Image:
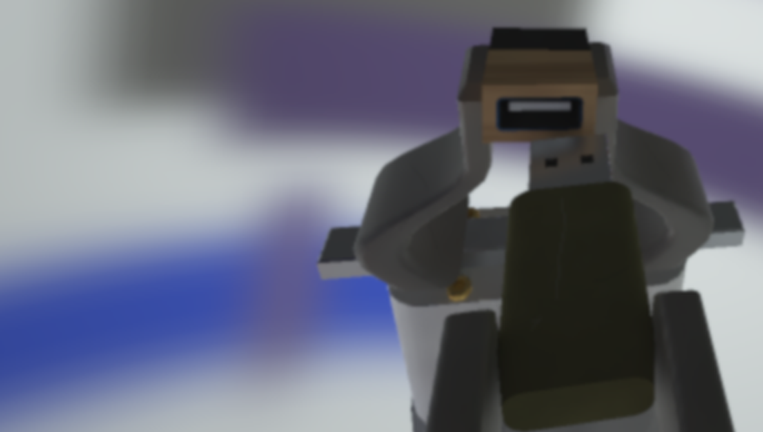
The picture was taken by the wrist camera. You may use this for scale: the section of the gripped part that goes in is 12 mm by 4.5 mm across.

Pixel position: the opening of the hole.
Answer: [540, 113]
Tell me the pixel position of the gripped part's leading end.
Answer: [569, 147]
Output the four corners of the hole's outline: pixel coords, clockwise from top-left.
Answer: [498, 99], [581, 98], [579, 127], [498, 128]
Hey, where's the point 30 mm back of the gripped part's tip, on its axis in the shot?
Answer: [576, 321]
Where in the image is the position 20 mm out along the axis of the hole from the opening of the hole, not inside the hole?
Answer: [540, 194]
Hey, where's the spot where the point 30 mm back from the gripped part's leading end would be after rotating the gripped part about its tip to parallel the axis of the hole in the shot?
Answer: [583, 297]
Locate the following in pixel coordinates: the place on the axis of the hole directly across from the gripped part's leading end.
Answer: [540, 118]
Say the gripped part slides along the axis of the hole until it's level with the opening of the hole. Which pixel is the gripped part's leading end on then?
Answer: [569, 142]
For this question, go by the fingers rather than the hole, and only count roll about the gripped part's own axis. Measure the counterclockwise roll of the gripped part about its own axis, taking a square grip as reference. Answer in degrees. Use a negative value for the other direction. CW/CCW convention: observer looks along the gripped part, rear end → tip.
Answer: 2
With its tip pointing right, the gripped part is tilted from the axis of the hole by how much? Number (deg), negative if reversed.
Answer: 2
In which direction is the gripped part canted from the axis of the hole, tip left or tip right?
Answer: right
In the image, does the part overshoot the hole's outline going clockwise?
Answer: No.
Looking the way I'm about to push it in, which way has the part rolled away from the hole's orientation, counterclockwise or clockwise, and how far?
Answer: Counterclockwise, 7°.
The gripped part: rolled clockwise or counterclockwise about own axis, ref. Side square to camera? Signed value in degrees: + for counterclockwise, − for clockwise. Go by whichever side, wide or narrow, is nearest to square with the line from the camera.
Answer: 2
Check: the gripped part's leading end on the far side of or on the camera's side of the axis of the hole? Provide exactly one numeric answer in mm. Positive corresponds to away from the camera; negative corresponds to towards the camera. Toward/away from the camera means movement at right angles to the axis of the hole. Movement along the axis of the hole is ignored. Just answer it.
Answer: 5.6
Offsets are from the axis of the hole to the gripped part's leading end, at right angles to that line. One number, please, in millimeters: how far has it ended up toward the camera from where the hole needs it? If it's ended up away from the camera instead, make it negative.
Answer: -5.6 mm
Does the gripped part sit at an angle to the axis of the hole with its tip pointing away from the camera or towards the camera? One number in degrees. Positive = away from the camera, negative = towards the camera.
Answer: -7
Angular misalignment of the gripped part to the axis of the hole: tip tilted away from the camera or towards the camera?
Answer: towards
